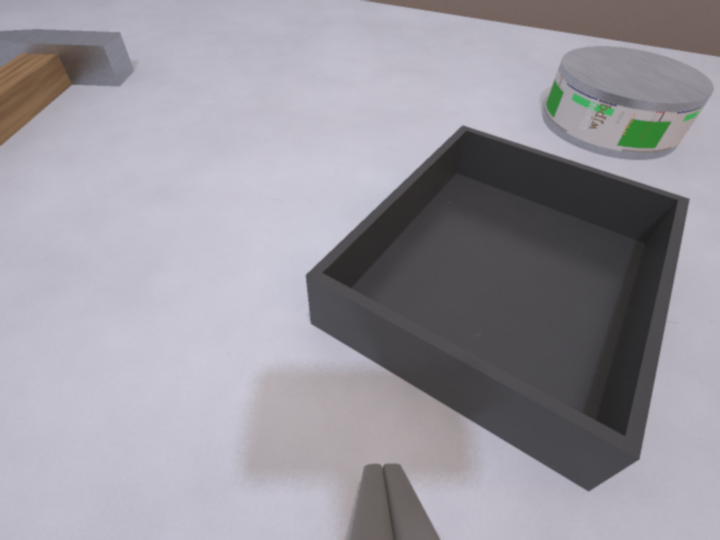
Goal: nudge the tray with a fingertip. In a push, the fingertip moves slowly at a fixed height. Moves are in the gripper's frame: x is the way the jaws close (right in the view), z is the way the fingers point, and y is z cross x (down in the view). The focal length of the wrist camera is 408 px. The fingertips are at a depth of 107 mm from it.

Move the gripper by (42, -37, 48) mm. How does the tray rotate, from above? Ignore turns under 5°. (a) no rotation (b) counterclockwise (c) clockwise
a
